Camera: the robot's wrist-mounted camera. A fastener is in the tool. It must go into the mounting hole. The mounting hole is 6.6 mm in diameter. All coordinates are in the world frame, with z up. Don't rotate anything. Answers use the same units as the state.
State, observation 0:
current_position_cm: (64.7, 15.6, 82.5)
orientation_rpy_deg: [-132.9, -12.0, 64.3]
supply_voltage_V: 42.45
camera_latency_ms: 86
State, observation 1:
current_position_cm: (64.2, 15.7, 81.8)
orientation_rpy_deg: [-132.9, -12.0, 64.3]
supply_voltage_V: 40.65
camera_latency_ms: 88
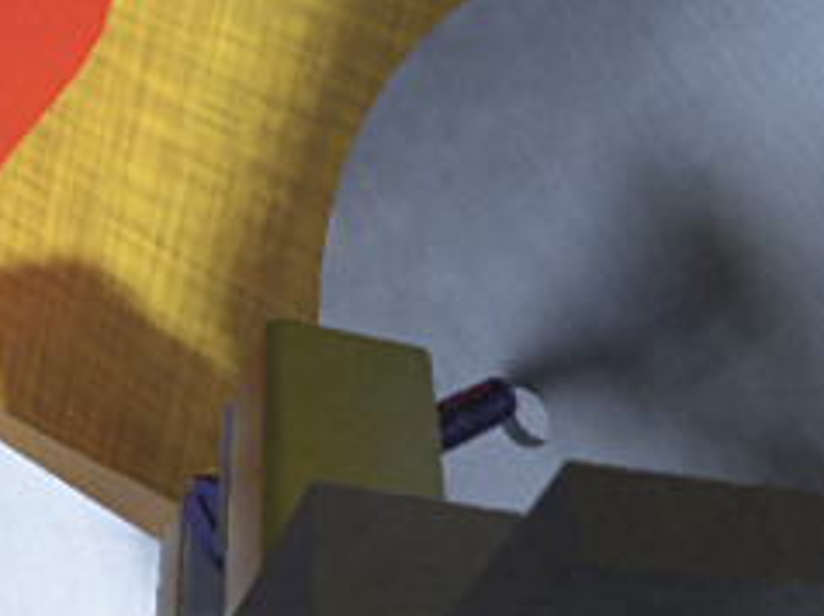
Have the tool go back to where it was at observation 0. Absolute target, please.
(64.7, 15.6, 82.5)
